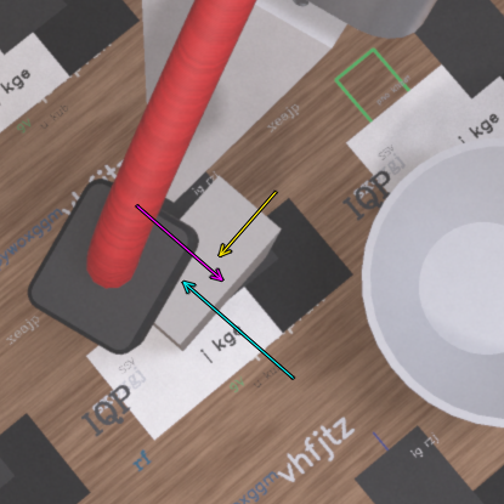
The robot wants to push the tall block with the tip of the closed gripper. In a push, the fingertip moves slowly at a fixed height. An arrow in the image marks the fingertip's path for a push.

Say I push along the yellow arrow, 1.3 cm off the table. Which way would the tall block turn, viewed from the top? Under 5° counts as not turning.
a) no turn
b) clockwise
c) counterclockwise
a
